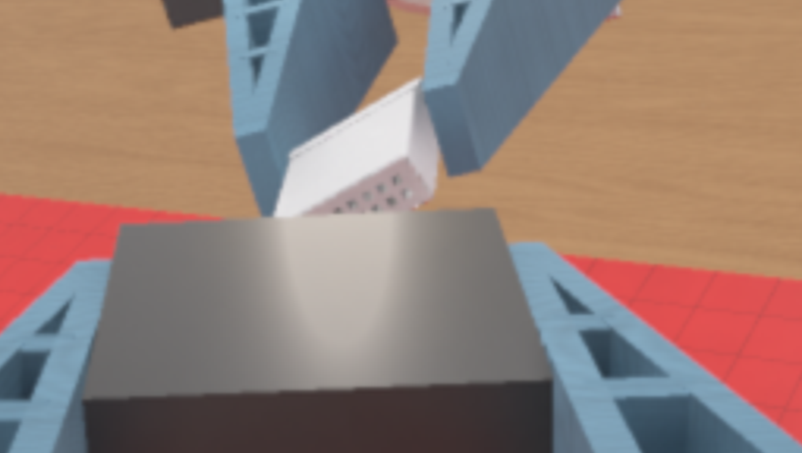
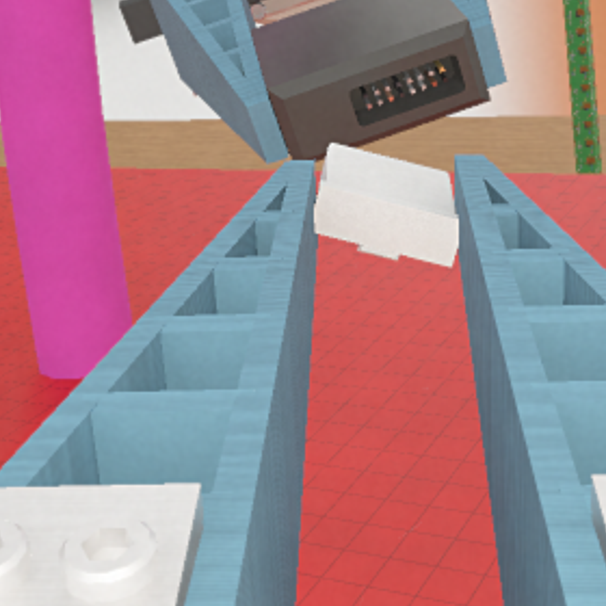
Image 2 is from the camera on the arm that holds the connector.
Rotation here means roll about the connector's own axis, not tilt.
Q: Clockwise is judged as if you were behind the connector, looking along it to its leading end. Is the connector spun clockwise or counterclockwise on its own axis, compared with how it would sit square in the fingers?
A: clockwise
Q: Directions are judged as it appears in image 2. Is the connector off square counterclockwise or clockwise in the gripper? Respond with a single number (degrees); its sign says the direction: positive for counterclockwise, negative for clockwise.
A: -17.1
